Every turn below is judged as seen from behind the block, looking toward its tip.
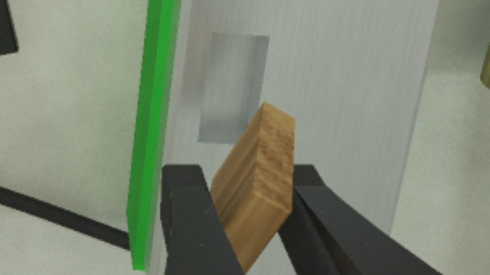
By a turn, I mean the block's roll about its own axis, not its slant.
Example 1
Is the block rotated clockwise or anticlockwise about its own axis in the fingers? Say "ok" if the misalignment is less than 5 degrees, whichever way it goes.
Clockwise
